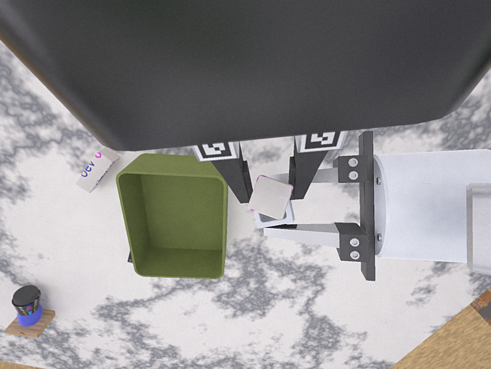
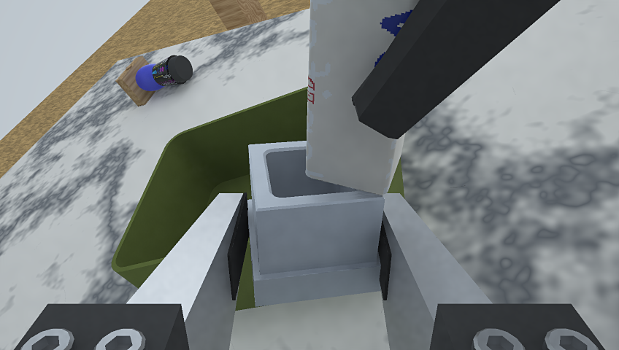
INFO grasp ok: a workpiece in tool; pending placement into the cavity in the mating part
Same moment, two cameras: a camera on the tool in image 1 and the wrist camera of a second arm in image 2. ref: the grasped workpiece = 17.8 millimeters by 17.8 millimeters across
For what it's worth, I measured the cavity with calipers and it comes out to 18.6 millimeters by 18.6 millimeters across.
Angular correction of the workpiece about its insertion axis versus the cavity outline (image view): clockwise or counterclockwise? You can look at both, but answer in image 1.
counterclockwise

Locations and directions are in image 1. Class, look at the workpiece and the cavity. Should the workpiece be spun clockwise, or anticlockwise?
anticlockwise

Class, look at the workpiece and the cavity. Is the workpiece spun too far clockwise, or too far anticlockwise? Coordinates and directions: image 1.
clockwise

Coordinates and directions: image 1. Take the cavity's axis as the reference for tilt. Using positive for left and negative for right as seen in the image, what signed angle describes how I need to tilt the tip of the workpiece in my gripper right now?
-4°

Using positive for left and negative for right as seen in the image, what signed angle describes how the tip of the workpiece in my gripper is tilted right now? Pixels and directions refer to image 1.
4°

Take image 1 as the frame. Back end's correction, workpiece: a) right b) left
b

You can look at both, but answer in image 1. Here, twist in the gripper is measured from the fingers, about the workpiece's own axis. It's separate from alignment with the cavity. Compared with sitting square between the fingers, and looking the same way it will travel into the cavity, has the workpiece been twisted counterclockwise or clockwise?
clockwise

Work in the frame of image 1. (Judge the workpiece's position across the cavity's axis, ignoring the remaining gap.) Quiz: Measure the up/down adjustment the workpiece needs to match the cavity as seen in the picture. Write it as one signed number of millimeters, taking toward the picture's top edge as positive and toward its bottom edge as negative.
-9.8 mm

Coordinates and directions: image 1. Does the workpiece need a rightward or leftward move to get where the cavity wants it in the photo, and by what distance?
Rightward, 0.7 mm
